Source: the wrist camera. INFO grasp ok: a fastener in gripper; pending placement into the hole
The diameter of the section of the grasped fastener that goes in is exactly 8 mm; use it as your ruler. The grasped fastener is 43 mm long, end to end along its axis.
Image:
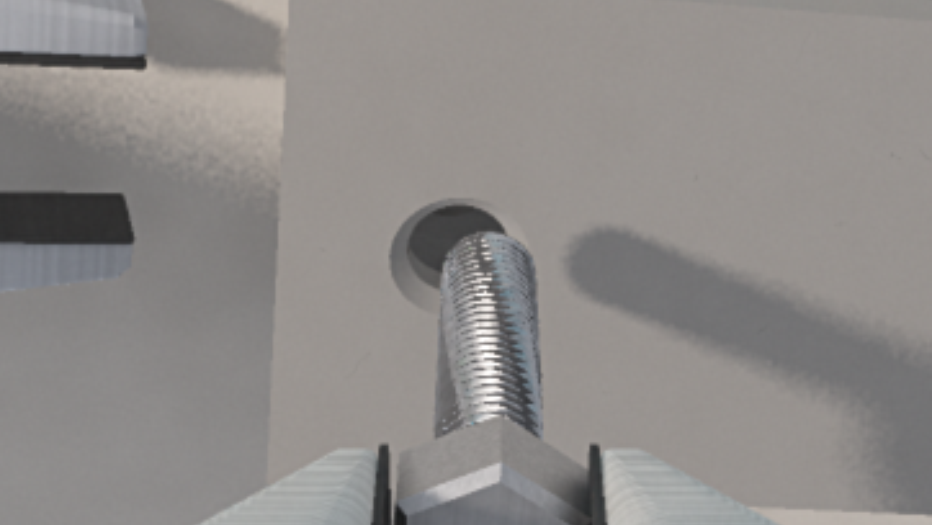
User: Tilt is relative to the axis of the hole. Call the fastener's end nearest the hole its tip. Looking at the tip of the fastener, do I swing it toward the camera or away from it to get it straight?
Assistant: Toward

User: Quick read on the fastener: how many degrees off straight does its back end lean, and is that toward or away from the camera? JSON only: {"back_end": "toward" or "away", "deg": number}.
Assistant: {"back_end": "toward", "deg": 7}

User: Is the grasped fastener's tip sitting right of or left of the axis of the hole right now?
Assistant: Right

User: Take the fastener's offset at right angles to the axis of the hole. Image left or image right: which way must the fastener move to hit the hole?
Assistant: Image left

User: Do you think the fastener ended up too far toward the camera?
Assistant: Yes

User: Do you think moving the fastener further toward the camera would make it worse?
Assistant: Yes

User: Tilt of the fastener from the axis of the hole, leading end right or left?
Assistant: Right

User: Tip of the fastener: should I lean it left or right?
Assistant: Left.

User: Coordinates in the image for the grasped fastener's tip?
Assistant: (488, 273)

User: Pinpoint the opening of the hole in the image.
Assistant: (459, 259)

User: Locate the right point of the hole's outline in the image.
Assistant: (510, 253)

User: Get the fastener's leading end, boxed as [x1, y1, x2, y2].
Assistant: [442, 230, 534, 314]

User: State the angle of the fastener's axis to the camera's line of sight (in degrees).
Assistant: 25

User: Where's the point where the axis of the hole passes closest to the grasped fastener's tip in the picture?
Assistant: (466, 330)

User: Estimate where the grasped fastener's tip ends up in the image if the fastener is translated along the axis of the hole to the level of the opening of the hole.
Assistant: (480, 203)
